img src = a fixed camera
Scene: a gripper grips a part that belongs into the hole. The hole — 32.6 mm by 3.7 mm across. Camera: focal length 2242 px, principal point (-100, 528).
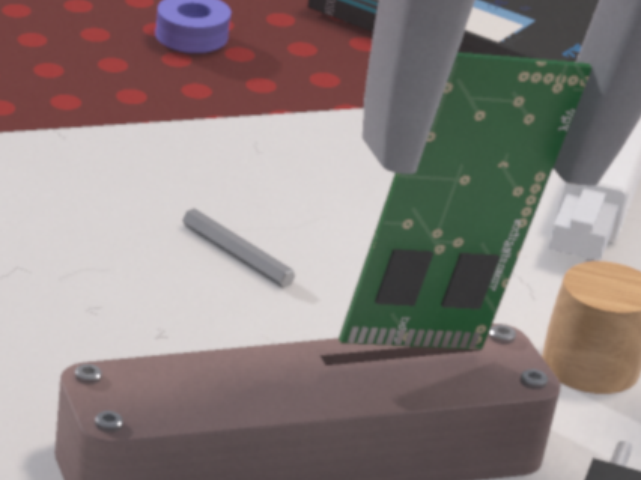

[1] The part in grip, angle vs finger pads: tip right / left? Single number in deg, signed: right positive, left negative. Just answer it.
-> 0

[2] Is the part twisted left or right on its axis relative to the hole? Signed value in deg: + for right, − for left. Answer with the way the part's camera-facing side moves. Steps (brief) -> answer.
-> Across its tip, its midline runs from (339, 341) to (480, 347)
Matched to the hole, that would run from (339, 341) to (480, 347)
So it's rolled about 0°
Final answer: 0

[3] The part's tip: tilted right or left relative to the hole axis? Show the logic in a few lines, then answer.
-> Tip at (410, 344)
50 mm back along its center line: (494, 116)
If it were straight, that would be at (454, 117)
The difference has a component of 38.8 px right
At about 5.61 px/mm, that's 38.8 / 5.61 = 6.9 mm
Its upper end leans asin(6.9 / 50) = 8° that way, so its tip points left
Final answer: left

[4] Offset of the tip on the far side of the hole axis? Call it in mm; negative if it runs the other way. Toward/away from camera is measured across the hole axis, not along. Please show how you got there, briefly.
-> Tip at (410, 344), hole at (400, 353)
Gap along the axis ≈ 4.1 mm
Pushed straight in, it lands at (407, 362)
Its miss has a component of 8.0 px to the near side
Scale that way ≈ 2.82 px/mm
Offset = 8.0 / 2.82 = 2.8 mm
Final answer: -2.8

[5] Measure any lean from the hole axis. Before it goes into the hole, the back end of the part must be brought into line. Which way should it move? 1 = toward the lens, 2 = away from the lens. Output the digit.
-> 1

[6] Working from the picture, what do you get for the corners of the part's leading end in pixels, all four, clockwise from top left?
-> (337, 339), (479, 345), (482, 350), (340, 343)

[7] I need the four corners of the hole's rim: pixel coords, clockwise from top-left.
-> (319, 355), (474, 340), (482, 350), (325, 365)

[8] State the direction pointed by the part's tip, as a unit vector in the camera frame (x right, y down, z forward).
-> [-0.17, 0.79, 0.60]
